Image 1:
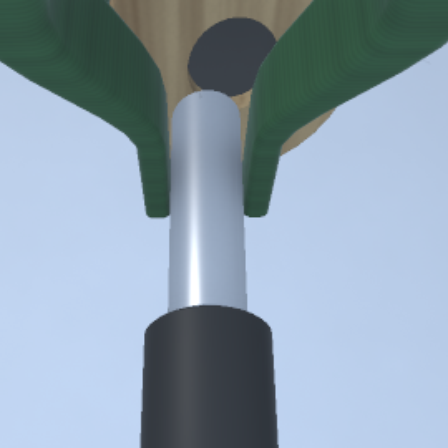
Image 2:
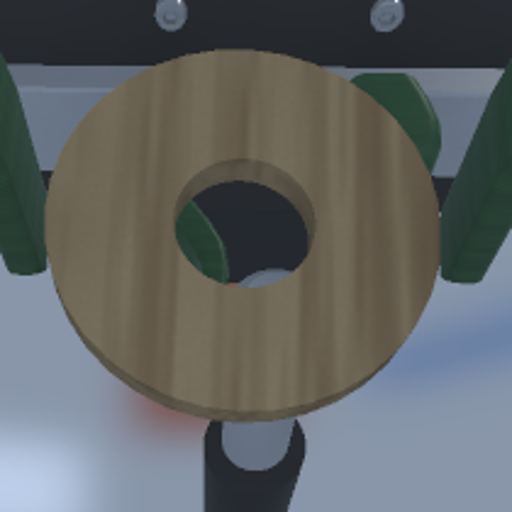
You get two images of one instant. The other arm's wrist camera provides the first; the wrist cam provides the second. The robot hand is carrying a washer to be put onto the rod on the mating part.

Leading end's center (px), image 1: x=233, y=67
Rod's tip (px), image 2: x=276, y=300
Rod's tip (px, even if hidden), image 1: x=205, y=112
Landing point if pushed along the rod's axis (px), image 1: x=234, y=96

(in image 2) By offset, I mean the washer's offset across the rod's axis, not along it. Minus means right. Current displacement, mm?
5 mm

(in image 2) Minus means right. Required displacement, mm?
-5 mm
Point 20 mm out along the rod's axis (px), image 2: x=292, y=191

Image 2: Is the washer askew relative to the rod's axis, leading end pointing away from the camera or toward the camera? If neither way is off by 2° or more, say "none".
Away

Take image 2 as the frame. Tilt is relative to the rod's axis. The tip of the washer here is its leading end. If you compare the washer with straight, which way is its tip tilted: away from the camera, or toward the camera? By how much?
Away from the camera, 5 degrees
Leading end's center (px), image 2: x=241, y=241

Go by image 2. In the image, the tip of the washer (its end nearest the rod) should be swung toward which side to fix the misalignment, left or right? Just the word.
right
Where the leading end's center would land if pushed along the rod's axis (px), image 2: x=238, y=278

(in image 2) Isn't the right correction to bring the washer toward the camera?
Yes

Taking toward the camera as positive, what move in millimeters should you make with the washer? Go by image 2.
3 mm
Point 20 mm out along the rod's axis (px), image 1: x=205, y=38

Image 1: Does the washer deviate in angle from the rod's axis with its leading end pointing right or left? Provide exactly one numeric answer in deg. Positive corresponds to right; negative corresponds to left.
4

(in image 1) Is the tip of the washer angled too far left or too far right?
Too far right
